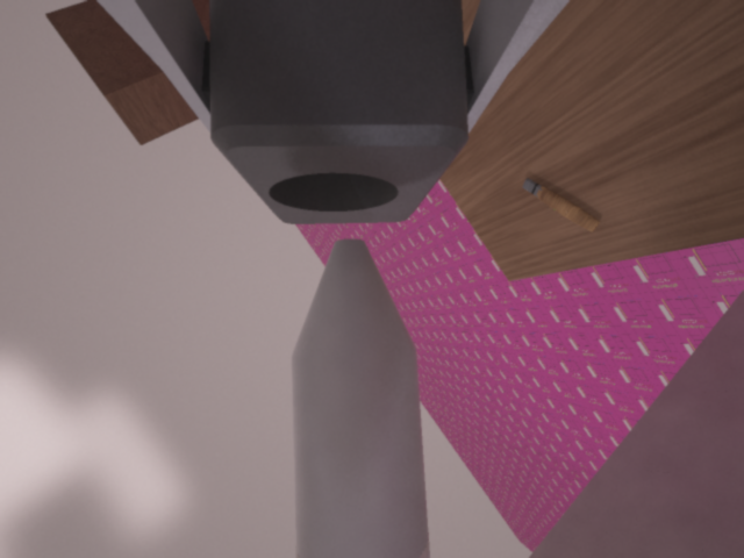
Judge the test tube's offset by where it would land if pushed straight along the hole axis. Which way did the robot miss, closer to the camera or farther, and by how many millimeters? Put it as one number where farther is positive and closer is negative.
+1.7 mm
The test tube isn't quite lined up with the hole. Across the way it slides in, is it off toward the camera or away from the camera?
away
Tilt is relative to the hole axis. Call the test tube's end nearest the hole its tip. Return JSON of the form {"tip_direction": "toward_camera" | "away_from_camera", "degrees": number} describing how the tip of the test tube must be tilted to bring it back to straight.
{"tip_direction": "toward_camera", "degrees": 3}
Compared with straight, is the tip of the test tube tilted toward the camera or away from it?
The tip is tilted 3° away from the camera.
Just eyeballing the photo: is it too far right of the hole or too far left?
It's too far right.
